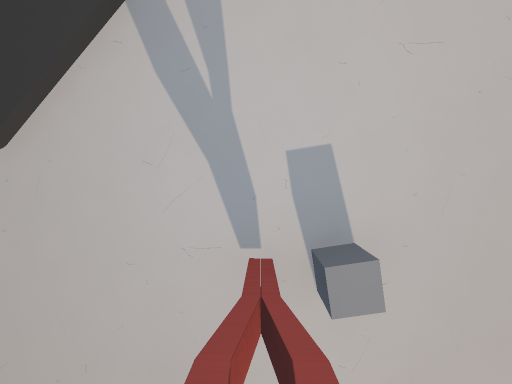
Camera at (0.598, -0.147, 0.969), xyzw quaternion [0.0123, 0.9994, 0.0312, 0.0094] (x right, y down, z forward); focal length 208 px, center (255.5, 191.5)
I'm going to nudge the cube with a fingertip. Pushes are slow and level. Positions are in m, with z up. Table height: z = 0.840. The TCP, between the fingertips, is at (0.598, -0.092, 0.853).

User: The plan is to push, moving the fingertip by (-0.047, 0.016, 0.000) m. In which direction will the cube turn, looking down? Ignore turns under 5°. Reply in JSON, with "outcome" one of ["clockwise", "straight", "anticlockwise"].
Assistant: {"outcome": "anticlockwise"}
